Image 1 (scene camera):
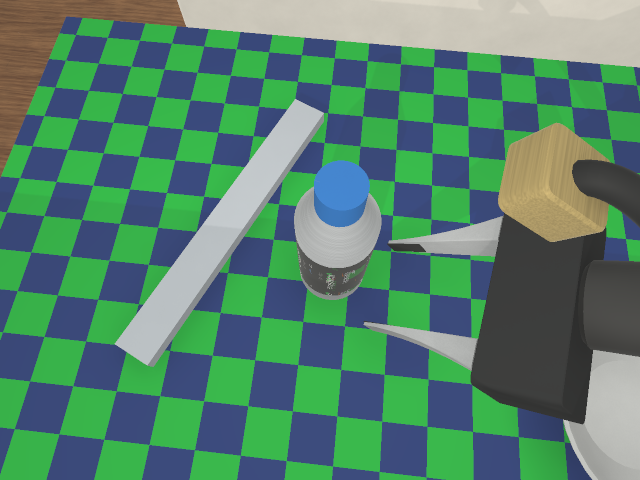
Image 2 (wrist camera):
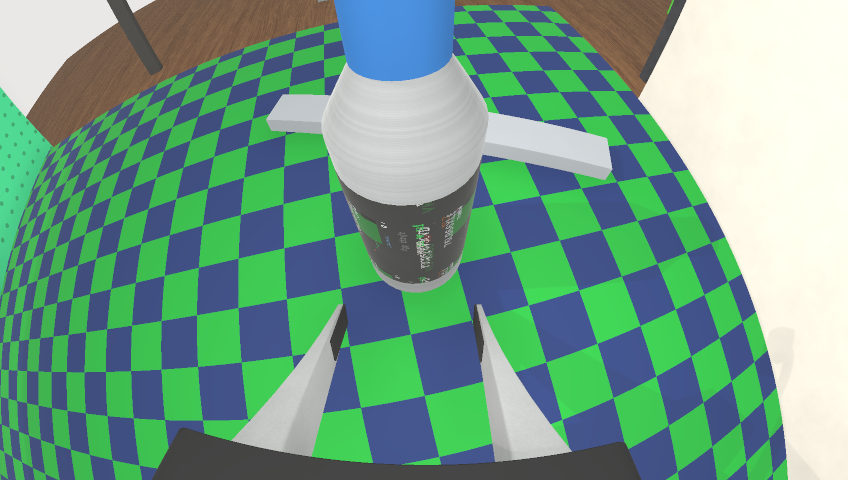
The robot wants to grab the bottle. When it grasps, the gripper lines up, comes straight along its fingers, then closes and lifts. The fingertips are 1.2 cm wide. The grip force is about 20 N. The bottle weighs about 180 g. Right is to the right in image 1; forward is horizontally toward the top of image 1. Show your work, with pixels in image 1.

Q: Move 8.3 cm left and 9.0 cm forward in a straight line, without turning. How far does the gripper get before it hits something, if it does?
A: Path of the gripper's tip: (379, 284) to (276, 181)
Height above the table: 0.8 cm to 0.8 cm
After 2.7 cm, a finger hits the bottle at (339, 295).
Answer: About 2.7 cm
